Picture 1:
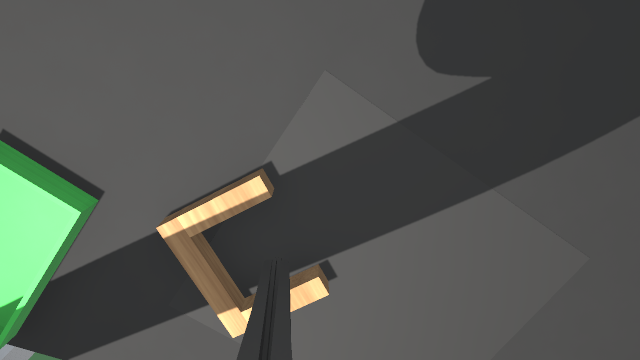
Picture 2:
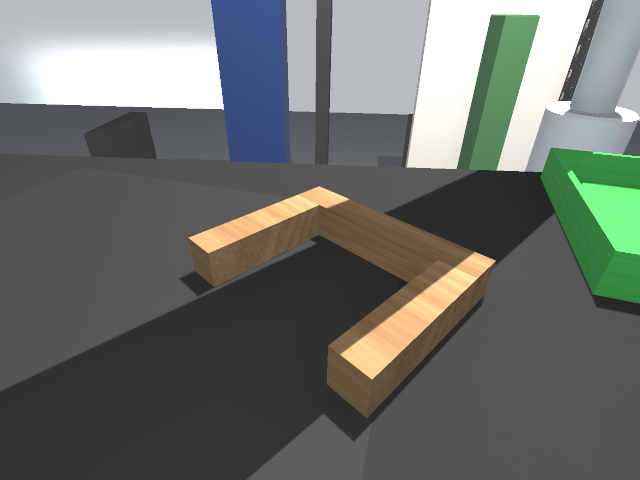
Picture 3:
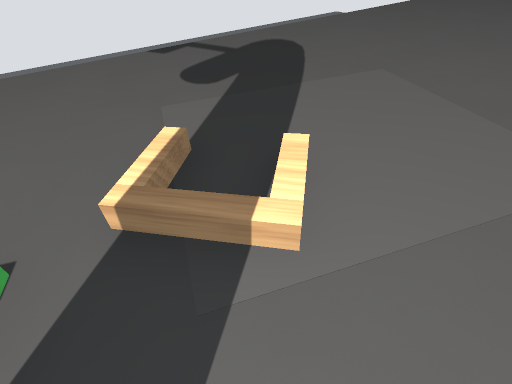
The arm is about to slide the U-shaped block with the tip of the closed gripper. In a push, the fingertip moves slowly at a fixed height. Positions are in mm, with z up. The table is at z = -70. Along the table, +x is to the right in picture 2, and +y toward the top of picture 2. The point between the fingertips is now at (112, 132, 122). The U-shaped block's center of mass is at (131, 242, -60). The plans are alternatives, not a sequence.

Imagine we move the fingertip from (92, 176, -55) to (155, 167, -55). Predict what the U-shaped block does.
It slides, and turns counterclockwise by about 20° (seen from above).

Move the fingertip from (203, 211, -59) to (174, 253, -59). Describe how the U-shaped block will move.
It slides, and turns counterclockwise by about 20° (seen from above).

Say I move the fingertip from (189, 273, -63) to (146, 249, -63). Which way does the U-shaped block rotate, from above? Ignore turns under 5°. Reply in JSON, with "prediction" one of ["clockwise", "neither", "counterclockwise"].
{"prediction": "neither"}

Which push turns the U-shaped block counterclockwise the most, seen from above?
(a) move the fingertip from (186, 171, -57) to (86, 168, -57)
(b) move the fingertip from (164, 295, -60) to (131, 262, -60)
(b)

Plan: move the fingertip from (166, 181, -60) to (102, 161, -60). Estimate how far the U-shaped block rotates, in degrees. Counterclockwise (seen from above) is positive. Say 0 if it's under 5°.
-16

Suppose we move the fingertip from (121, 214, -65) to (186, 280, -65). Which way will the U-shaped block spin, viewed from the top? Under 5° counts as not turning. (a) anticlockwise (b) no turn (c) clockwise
a
